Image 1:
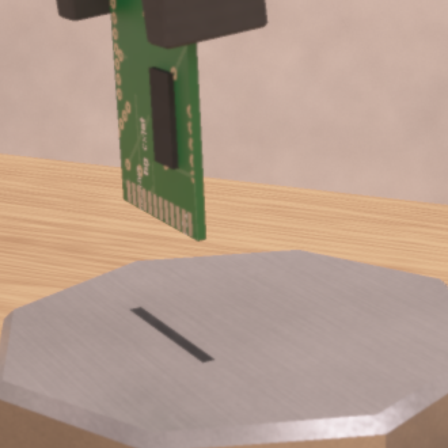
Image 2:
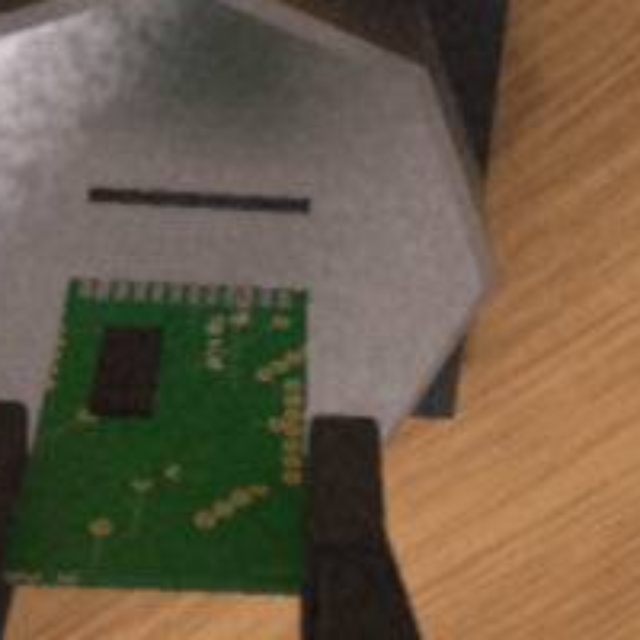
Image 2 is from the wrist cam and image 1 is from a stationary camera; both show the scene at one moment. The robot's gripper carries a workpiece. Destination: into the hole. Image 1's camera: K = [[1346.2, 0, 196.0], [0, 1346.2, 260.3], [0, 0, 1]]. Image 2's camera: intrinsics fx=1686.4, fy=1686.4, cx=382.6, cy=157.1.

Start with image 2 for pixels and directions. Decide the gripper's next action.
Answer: It's lined up and straight, so guide it straight in.
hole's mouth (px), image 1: [170, 333]
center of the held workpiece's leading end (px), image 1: [162, 219]
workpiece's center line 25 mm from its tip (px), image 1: [153, 58]
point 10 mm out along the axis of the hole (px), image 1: [166, 273]
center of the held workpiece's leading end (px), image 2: [189, 288]
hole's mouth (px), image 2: [199, 200]
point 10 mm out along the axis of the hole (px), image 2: [194, 245]
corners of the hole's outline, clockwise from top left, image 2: [87, 186], [311, 198], [310, 214], [87, 202]
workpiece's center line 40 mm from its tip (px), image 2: [159, 536]
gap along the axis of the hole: 18.9 mm
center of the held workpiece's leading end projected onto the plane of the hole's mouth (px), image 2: [200, 200]
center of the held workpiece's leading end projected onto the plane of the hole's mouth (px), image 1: [169, 333]
